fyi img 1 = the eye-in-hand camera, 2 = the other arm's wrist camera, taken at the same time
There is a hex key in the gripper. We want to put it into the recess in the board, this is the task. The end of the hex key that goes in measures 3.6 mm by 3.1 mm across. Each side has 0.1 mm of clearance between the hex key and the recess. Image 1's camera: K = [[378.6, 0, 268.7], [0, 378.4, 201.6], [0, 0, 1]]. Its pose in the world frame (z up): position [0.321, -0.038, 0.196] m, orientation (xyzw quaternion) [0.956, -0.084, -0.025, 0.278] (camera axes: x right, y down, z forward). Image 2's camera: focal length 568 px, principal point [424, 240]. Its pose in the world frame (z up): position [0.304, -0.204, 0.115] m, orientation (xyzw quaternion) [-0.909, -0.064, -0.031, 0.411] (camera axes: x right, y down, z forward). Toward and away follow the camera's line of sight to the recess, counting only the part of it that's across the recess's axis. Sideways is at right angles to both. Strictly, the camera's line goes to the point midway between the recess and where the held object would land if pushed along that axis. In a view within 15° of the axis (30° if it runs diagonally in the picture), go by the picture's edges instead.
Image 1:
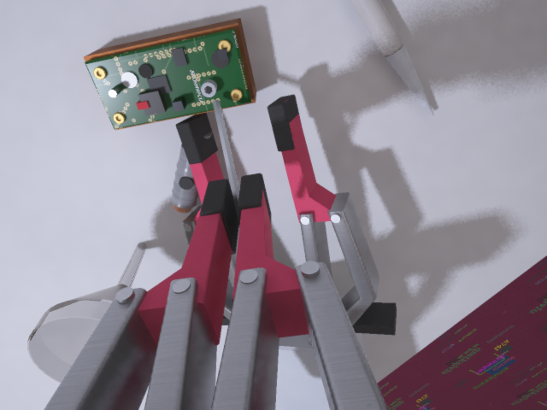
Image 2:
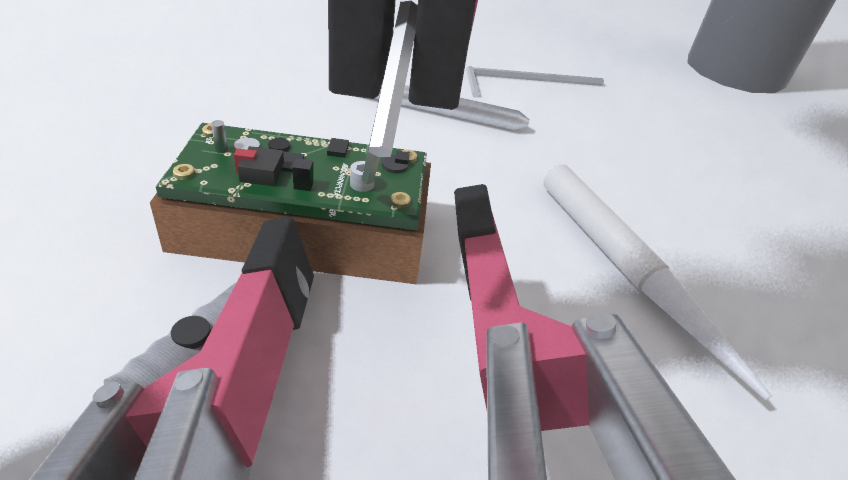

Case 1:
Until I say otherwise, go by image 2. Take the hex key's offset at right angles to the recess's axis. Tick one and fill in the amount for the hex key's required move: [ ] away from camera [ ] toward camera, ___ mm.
Away from camera, 5.9 mm
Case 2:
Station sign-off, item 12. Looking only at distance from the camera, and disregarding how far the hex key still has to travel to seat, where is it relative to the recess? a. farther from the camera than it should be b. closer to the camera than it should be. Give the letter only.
b
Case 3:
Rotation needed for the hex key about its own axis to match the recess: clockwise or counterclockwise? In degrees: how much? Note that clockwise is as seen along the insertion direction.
Hard to tell from this view: somewhere between 18° clockwise and 10° counterclockwise. A closer look or another angle would help.
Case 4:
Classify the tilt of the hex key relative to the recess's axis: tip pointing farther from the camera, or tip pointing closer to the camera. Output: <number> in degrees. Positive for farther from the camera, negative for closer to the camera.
32
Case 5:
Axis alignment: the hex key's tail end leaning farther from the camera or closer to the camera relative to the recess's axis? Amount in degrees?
32° closer
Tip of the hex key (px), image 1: [216, 102]
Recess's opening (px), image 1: [208, 90]
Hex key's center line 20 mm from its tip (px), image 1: [224, 137]
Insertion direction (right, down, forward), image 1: [0.00, -0.54, 0.84]
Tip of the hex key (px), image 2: [367, 178]
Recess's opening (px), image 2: [362, 168]
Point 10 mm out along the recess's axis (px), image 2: [364, 135]
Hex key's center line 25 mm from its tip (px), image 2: [378, 134]
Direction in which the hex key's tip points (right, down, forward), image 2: [-0.19, 0.27, 0.94]
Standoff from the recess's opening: 1.0 mm
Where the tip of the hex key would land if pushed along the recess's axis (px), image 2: [367, 181]
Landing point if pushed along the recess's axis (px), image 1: [216, 101]
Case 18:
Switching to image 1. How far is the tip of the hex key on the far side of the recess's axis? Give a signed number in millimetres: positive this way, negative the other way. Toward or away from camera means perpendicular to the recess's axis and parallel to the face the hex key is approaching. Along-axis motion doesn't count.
3.2
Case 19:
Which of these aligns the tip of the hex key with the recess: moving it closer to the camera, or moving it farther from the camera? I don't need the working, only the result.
Closer
